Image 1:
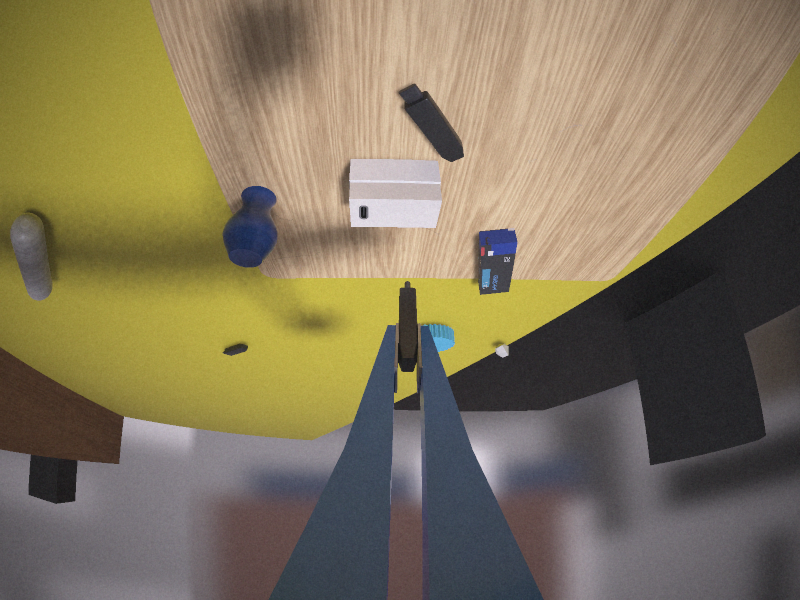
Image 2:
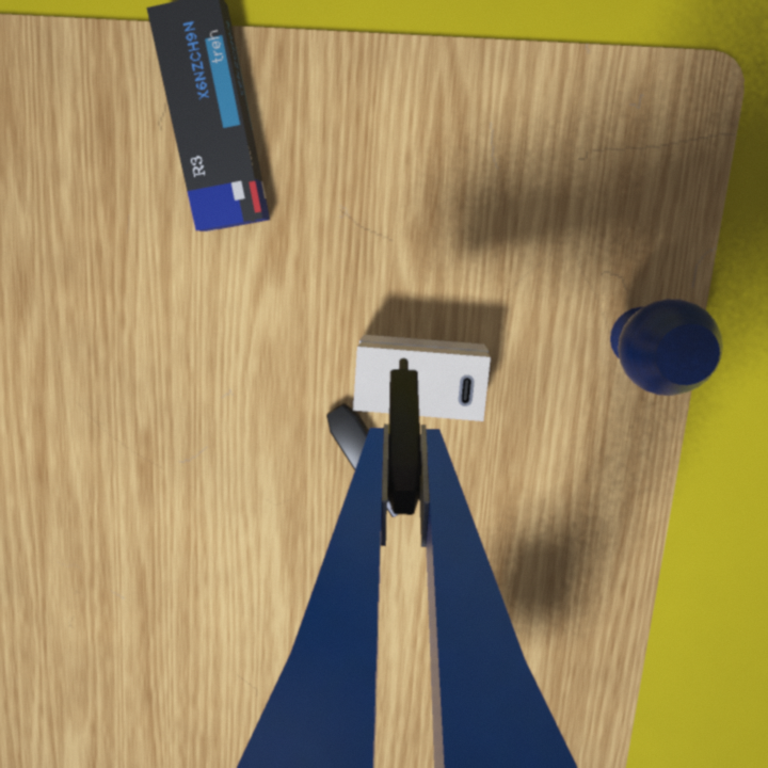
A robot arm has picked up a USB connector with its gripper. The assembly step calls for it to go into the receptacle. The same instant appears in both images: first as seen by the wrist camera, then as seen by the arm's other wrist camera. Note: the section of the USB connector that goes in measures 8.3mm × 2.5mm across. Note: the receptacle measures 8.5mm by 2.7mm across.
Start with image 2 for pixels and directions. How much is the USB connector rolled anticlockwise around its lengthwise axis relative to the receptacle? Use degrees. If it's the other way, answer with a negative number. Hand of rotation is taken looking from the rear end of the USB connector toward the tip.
+3
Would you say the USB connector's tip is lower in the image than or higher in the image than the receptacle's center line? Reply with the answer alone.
higher
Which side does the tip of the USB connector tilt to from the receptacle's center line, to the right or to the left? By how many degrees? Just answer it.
2° left
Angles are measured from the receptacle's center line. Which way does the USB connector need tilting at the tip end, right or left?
Right
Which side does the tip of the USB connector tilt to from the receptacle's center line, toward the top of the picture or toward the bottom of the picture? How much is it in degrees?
26° up
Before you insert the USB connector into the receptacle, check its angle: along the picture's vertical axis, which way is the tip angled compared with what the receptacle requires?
Up
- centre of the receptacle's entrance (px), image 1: (363,212)
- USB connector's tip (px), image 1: (407,288)
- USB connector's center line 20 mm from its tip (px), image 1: (407,316)
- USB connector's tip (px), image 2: (403,370)
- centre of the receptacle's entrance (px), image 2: (466,390)
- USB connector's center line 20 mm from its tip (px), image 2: (403,419)
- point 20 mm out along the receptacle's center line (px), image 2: (470,405)
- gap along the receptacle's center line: 35 mm
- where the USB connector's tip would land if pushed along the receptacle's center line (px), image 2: (406,350)
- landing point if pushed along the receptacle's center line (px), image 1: (404,227)
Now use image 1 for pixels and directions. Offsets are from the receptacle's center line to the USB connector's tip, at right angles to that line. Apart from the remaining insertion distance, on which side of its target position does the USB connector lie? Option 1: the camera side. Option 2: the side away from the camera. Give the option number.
2
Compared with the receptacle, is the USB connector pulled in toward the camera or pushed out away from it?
Pushed out
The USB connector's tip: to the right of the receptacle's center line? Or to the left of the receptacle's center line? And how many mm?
20 mm right
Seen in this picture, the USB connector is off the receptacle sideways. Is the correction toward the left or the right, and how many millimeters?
Toward the left, 20 mm
